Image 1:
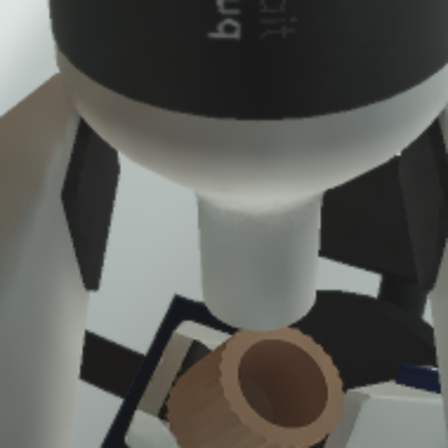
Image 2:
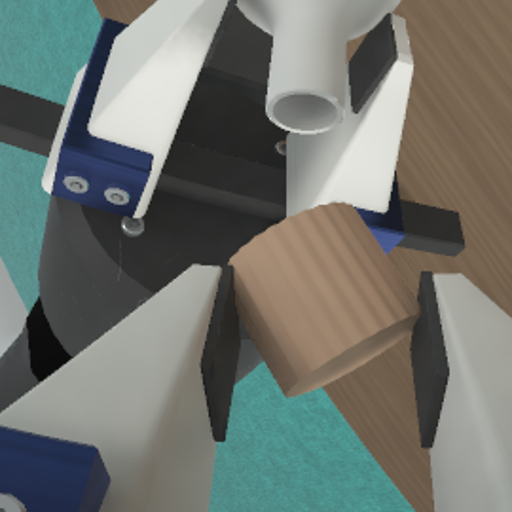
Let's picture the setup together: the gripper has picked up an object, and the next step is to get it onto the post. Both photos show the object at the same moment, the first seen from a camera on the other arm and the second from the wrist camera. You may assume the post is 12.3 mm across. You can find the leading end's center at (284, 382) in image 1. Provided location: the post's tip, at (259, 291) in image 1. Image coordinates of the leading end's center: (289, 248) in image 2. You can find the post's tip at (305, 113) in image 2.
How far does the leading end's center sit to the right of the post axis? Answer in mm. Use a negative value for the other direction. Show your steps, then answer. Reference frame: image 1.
Leading end at (284, 382), post at (259, 291)
Gap along the axis ≈ 25.1 mm
Pushed straight on, it lands at (287, 256)
Its miss has a component of 28.1 px to the right
Scale that way ≈ 9.06 px/mm
Offset = 28.1 / 9.06 = 3.1 mm
So: 3.1
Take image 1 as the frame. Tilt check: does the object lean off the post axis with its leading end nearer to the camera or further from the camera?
Nearer
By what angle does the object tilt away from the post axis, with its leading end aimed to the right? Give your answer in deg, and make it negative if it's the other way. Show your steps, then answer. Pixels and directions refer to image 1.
Leading end at (284, 382)
10 mm back along its center line: (247, 406)
If it were straight, that would be at (282, 421)
The difference has a component of 36.0 px to the left
At about 7.19 px/mm, that's 36.0 / 7.19 = 5.0 mm
Its back end leans asin(5.0 / 10) = 30° that way, so its leading end points to the right
So: 30
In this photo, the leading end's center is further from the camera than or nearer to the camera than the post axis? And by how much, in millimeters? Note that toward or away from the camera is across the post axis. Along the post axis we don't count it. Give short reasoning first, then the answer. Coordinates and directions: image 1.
Leading end at (284, 382), post at (259, 291)
Gap along the axis ≈ 25.1 mm
Pushed straight on, it lands at (287, 256)
Its miss has a component of 35.6 px further from the camera
Scale that way ≈ 6.1 px/mm
Offset = 35.6 / 6.1 = 5.8 mm
So: Further, 5.8 mm
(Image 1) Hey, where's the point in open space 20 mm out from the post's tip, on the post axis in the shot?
(259, 394)
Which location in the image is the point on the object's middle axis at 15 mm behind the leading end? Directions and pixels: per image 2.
(352, 349)
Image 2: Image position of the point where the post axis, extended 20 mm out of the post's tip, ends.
(297, 232)
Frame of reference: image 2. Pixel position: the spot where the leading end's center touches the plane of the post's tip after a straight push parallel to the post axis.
(300, 87)
